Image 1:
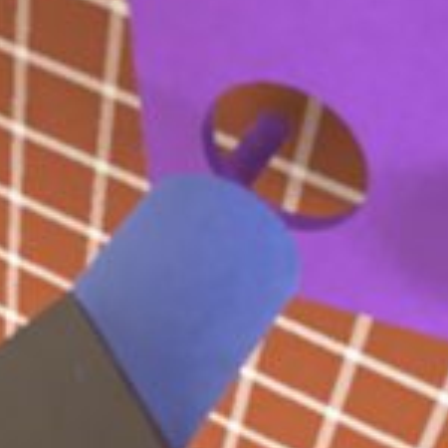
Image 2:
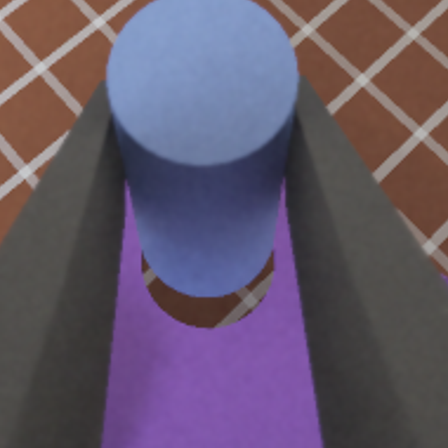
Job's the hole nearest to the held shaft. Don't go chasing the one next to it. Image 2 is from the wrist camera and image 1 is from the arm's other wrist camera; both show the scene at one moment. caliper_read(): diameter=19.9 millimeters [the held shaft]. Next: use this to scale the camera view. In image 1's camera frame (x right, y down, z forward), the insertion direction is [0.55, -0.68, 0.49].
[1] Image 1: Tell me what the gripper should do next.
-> It's lined up and straight, so guide it straight in.
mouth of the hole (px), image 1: (283, 158)
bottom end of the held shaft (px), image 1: (218, 245)
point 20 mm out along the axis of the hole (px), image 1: (202, 265)
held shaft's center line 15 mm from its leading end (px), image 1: (153, 332)
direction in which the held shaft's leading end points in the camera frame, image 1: [0.55, -0.68, 0.49]
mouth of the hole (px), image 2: (207, 257)
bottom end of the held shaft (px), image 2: (206, 226)
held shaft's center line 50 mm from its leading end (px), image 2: (202, 83)
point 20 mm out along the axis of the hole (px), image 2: (207, 218)
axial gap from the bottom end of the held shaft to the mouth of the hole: 16.4 mm
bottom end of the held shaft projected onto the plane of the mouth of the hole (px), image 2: (207, 257)
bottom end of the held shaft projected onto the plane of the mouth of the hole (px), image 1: (283, 159)
